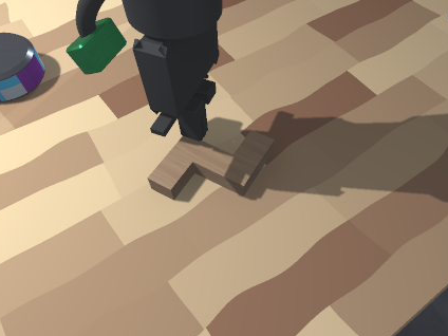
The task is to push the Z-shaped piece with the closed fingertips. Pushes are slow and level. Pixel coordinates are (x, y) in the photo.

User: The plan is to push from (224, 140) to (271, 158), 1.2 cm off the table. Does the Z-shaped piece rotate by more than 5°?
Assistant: Yes
